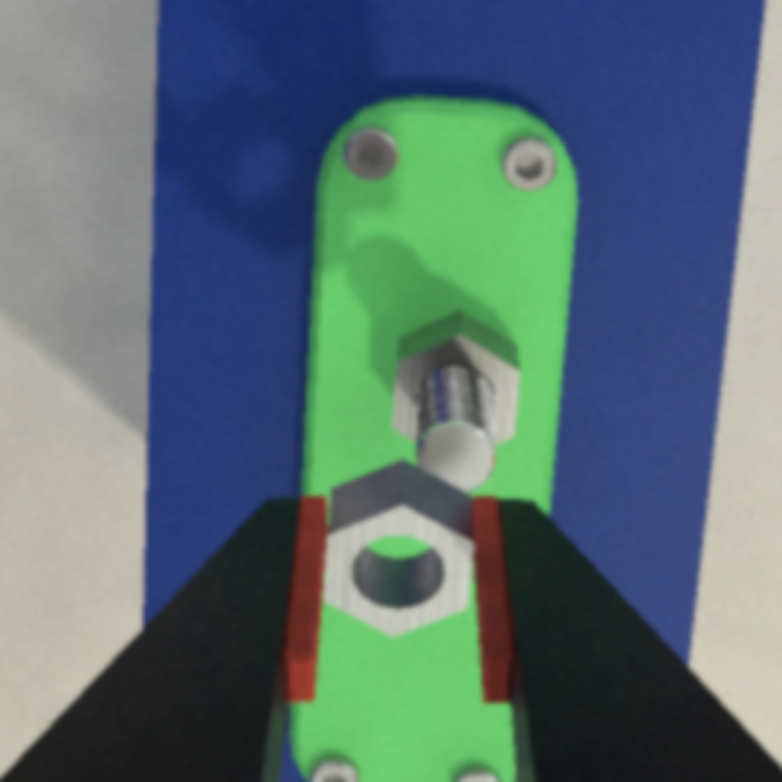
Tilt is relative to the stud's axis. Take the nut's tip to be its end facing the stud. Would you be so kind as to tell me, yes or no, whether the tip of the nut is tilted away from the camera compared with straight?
No

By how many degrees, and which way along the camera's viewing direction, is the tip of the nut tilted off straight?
10° toward the camera

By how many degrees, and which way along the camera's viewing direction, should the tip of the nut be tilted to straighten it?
10° away from the camera

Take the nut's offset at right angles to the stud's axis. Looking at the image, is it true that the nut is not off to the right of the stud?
Yes

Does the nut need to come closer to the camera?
Yes.

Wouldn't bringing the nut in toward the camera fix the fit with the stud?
Yes

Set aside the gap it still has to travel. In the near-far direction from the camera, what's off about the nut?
It's too far from the camera.
